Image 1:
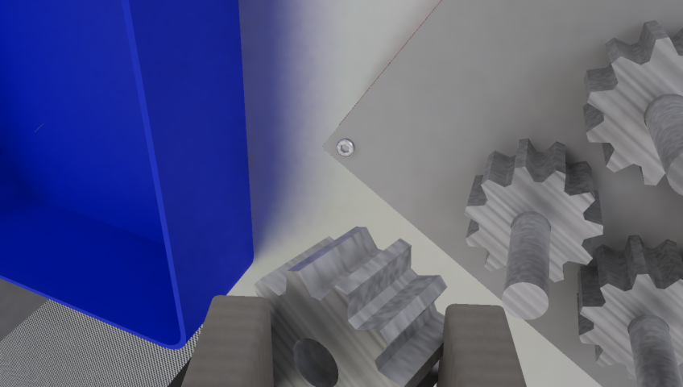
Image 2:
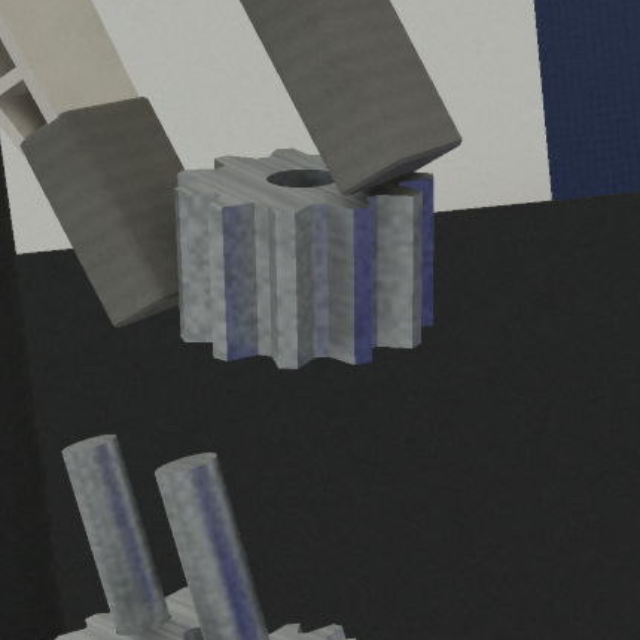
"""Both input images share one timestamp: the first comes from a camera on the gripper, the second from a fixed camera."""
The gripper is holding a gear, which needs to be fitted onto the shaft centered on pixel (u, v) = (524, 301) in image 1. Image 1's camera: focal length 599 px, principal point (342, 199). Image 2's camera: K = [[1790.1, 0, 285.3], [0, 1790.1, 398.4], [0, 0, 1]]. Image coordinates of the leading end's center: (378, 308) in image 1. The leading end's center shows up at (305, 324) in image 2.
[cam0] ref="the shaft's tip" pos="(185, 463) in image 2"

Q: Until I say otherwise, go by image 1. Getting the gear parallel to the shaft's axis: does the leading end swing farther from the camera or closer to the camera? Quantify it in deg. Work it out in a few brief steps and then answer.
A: Leading end at (378, 308)
10 mm back along its center line: (347, 335)
If it were straight, that would be at (363, 343)
The difference has a component of 1.1 px closer to the camera
At about 4.48 px/mm, that's 1.1 / 4.48 = 0.2 mm
Its back end leans asin(0.2 / 10) = 1° that way, so its leading end points farther from the camera
=> 1° closer

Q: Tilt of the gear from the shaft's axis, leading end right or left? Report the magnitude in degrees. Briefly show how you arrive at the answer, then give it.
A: Leading end at (378, 308)
10 mm back along its center line: (347, 335)
If it were straight, that would be at (363, 343)
The difference has a component of 17.4 px left
At about 5.79 px/mm, that's 17.4 / 5.79 = 3.0 mm
Its back end leans asin(3.0 / 10) = 17° that way, so its leading end points right
=> 17° right

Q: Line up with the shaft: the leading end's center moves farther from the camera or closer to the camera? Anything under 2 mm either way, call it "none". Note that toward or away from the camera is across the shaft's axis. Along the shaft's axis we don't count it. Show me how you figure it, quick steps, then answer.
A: Image 1: leading end at (378, 308), shaft at (524, 301)
Image 2: leading end at (305, 324), shaft at (185, 463)
Let g be the gap along the axis, d the offset away from image 1's camera, and s the offset to the right in image 1
s ≈ -26.3 mm
In image 1 it looks 4.6 mm out along the axis: 0.57 g + 0.81 d + 0.15 s = 4.6
In image 2 it looks 12.7 mm out along the axis: 0.98 g + 0.16 d + 0.13 s = 12.7
Solving: g = 16.6 mm, d = -1.2 mm
=> none

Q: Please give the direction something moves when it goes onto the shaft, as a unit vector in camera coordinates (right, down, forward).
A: [0.30, -0.43, 0.85]

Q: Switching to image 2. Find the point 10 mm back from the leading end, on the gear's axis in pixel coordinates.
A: (304, 250)

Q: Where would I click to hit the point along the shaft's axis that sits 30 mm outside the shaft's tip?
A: (124, 256)

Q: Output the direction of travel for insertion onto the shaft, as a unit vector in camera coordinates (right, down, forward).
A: [0.26, 0.95, 0.18]

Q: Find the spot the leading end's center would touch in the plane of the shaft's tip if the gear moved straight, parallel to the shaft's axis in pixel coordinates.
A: (339, 446)

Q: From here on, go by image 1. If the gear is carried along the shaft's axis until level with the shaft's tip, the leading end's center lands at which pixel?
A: (398, 262)

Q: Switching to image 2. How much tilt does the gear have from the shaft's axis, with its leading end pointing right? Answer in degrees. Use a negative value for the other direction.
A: -13

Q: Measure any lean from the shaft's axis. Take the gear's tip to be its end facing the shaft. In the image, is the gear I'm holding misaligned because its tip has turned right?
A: No
